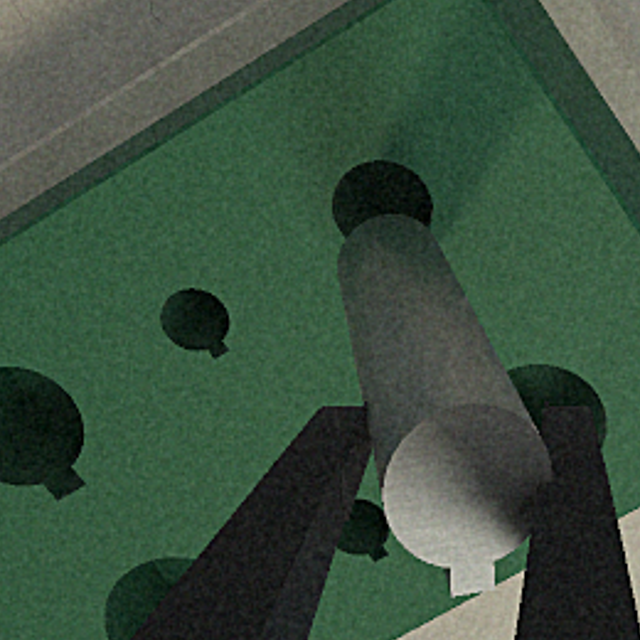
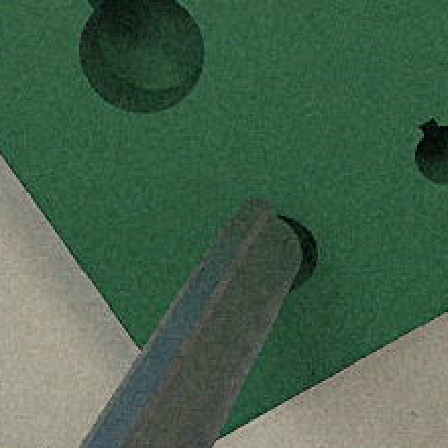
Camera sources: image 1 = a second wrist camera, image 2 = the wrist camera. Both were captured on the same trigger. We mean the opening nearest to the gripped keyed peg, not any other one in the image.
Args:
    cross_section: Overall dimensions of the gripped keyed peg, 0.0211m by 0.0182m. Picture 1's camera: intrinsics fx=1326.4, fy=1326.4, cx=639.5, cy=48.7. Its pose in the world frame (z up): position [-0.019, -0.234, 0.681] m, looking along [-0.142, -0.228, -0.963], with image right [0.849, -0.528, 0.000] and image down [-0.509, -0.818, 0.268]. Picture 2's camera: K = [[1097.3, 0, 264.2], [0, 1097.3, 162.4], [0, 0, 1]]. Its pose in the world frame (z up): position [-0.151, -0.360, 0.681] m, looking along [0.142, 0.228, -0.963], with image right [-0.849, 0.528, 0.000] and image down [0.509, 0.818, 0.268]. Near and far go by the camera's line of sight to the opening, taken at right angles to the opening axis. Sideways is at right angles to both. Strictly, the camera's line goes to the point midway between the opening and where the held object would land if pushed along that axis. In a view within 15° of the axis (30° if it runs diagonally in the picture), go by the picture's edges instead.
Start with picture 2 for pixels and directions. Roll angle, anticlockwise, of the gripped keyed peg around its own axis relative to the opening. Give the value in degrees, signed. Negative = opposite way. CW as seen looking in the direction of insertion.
-32
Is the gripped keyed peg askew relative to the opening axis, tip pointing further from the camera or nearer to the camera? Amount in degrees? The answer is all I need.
nearer, 10°
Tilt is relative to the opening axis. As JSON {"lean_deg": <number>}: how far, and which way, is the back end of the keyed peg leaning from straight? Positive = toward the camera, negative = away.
{"lean_deg": -10}
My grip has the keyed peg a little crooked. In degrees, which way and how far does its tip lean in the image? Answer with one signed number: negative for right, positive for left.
-16°
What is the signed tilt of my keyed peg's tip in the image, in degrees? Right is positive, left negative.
16°
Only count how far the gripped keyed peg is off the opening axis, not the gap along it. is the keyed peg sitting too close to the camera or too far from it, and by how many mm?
too close to the camera, 5.8 mm
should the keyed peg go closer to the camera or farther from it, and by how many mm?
farther from the camera, 5.8 mm
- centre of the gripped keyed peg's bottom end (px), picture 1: [390, 265]
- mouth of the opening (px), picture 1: [382, 207]
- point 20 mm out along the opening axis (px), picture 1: [360, 253]
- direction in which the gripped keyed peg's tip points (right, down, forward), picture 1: [-0.27, -0.09, 0.96]
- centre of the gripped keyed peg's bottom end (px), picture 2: [259, 249]
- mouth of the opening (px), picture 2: [275, 255]
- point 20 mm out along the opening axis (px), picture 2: [276, 289]
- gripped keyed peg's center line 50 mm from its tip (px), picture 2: [178, 393]
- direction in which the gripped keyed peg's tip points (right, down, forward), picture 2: [0.27, -0.41, 0.87]
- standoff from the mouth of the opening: 12.3 mm
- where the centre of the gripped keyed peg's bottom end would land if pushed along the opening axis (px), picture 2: [260, 230]
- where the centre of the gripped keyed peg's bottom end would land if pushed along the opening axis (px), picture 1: [402, 236]
